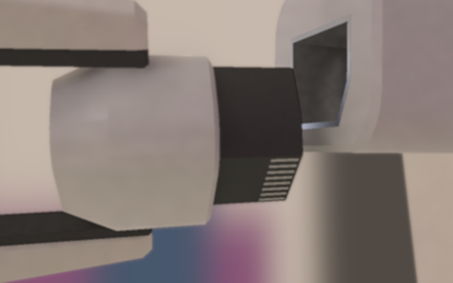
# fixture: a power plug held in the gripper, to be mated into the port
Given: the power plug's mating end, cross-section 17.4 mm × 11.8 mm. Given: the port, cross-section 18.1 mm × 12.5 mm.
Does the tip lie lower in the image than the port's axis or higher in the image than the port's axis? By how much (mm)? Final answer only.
9.0 mm lower

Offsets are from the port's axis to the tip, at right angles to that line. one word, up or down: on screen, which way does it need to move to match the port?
up

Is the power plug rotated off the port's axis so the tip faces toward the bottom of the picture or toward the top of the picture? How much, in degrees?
3° up

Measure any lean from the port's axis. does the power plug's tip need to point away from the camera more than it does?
yes

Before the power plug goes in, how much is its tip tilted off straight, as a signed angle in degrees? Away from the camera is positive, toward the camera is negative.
-9°

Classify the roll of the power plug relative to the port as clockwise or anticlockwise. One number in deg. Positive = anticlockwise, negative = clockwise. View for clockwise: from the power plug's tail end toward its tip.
32

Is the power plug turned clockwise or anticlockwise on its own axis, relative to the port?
Anticlockwise
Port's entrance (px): [317, 77]
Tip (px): [288, 141]
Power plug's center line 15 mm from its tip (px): [173, 144]
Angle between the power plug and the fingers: 0°
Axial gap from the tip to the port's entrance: 4.1 mm
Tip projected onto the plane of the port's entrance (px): [315, 142]
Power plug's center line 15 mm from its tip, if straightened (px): [176, 139]
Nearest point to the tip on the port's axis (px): [290, 75]
